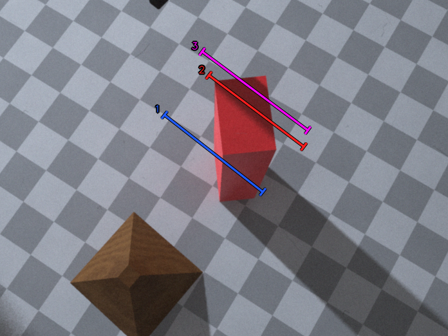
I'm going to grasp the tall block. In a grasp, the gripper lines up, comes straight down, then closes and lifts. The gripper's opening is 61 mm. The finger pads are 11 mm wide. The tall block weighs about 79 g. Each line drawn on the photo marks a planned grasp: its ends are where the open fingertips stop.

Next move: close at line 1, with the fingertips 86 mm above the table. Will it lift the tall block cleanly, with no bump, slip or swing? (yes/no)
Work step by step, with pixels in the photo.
Open fingertips: (164, 114) and (262, 191)
Way in: clear.
The fingers overlap it by 27 mm from their tips.
They only catch its edge, so the first finger pushes it aside.
Answer: no
